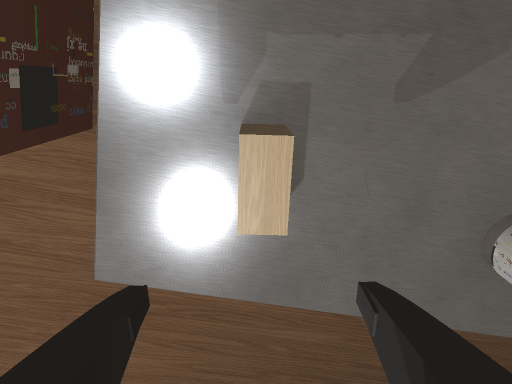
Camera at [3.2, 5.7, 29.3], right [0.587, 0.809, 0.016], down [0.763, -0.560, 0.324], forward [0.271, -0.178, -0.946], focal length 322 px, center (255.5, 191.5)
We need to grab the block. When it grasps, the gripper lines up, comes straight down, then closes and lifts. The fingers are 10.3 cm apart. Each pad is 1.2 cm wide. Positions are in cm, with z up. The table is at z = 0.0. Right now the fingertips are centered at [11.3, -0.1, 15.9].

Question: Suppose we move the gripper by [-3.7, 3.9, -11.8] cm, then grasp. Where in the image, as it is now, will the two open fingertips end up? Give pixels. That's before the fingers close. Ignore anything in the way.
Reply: [199, 144] and [330, 143]

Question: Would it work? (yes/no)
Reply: yes

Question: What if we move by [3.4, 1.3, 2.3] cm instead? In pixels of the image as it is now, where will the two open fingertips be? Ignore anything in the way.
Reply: [206, 364] and [434, 360]

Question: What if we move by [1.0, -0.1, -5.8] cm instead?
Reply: [183, 252] and [336, 250]

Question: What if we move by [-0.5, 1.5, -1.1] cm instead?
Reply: [169, 260] and [369, 256]

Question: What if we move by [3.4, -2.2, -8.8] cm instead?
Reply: [190, 268] and [319, 266]

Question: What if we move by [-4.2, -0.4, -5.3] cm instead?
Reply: [123, 197] and [290, 195]

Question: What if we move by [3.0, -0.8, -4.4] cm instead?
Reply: [191, 289] and [348, 287]

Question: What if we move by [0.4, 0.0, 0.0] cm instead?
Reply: [153, 300] and [360, 296]
